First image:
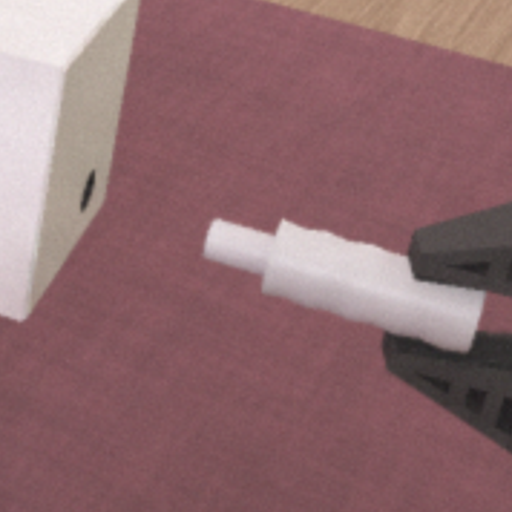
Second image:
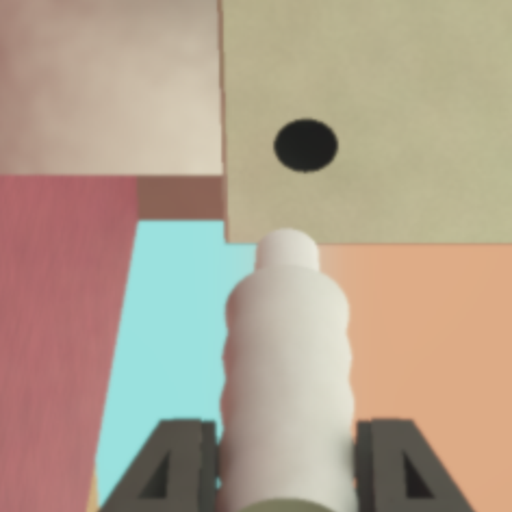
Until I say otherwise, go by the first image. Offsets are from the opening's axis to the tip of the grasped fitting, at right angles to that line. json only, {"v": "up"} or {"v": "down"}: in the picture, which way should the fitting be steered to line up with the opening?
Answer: {"v": "up"}
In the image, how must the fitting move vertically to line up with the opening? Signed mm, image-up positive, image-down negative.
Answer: +1.9 mm
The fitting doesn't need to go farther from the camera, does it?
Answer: No, it doesn't.
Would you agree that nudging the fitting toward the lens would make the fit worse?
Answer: No
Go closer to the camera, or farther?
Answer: Closer.
